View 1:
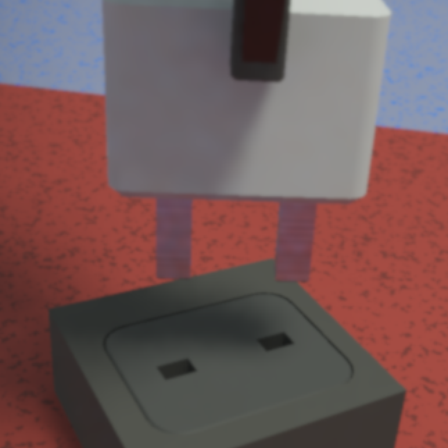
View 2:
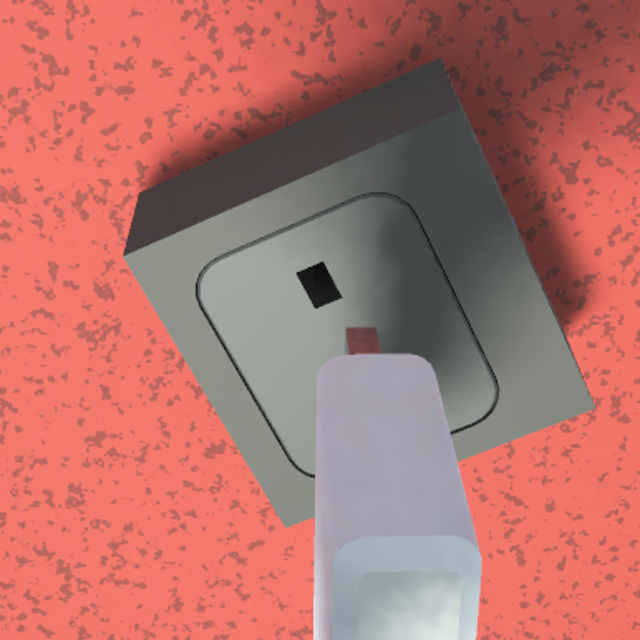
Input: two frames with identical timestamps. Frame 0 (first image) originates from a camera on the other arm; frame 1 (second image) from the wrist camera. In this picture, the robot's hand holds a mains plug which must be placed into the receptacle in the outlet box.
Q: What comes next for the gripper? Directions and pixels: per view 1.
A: Roll the mains plug 26° counterclockwise, as seen from its rear end. Then push it straight in.
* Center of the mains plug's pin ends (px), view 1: (232, 276)
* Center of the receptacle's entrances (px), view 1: (227, 354)
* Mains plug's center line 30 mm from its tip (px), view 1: (240, 124)
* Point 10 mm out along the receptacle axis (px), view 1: (230, 313)
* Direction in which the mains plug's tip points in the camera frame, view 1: [-0.06, 0.86, 0.50]
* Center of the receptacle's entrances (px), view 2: (350, 343)
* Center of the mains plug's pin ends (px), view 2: (358, 416)
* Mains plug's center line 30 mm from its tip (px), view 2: (379, 571)
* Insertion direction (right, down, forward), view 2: [0.00, -0.39, 0.92]
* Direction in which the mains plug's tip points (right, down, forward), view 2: [-0.02, -0.39, 0.92]
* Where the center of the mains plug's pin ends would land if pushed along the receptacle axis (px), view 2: (350, 344)
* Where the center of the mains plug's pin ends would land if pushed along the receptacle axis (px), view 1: (227, 354)
